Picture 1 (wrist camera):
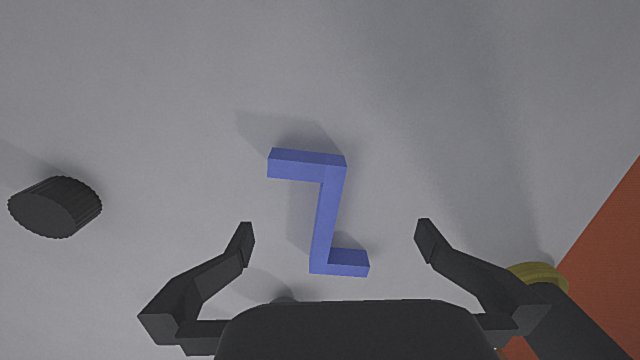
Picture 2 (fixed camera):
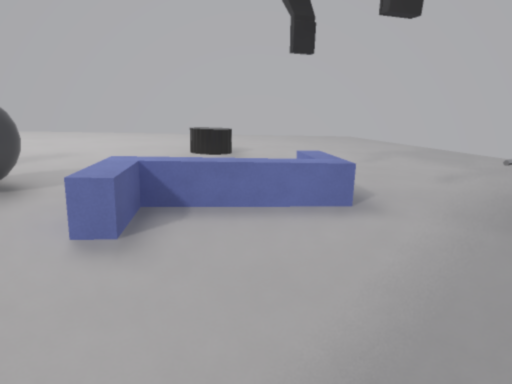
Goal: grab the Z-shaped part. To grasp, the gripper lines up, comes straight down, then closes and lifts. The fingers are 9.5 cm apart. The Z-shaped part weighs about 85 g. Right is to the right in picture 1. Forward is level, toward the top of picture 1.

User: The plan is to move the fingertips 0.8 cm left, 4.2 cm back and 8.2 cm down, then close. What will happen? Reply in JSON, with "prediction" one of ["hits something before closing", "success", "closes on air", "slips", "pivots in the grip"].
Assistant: {"prediction": "success"}

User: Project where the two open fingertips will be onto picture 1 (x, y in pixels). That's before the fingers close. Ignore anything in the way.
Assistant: [270, 206] and [367, 204]

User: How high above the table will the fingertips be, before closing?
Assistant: 0.7 cm

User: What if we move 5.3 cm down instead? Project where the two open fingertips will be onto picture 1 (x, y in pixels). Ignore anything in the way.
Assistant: [269, 185] and [389, 183]

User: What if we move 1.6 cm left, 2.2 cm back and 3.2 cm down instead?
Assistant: [247, 224] and [372, 222]
